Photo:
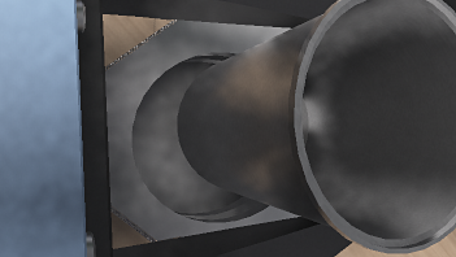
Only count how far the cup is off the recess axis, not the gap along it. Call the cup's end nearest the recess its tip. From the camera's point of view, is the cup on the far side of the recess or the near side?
The far side
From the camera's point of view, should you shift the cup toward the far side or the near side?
The near side
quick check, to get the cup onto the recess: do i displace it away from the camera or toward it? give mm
toward the camera, 6 mm
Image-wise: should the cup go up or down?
Down
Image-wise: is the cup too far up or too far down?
Too far up
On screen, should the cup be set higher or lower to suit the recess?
lower
